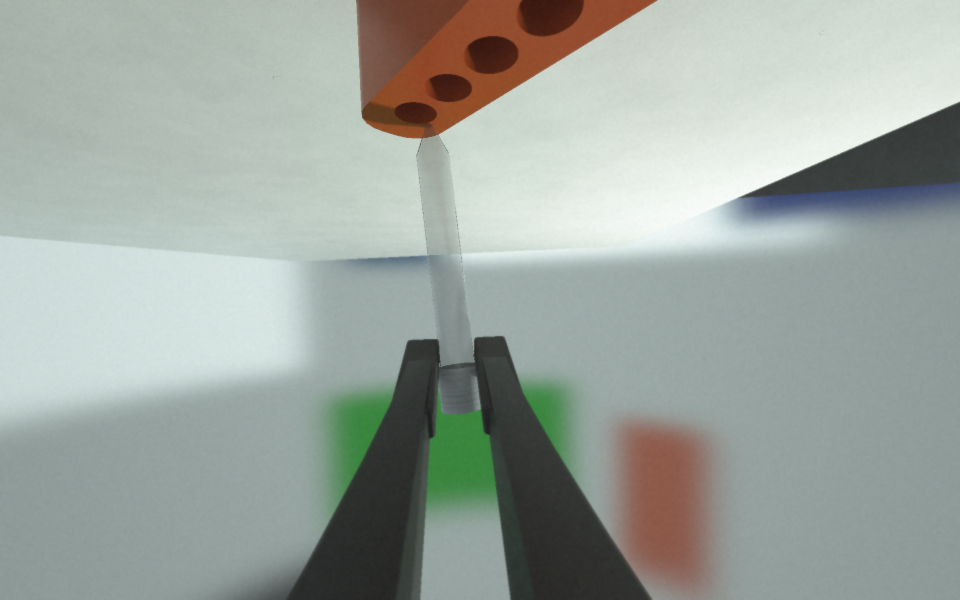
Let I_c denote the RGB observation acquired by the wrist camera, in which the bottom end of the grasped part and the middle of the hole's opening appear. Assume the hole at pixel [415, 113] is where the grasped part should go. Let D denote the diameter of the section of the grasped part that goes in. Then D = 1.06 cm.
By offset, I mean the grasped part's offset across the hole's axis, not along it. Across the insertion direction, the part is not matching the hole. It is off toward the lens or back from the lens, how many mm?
Back from the lens, 7 mm.
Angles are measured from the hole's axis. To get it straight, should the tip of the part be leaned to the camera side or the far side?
Lean it 7° to the camera side.
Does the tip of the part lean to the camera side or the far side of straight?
It leans to the far side, by 7°.
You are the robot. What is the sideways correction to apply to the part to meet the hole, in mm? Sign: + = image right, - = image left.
-4 mm
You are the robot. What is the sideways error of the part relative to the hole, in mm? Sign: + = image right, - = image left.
+4 mm
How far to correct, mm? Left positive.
4 mm
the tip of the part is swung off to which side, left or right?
left
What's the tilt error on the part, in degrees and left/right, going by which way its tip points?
4° left
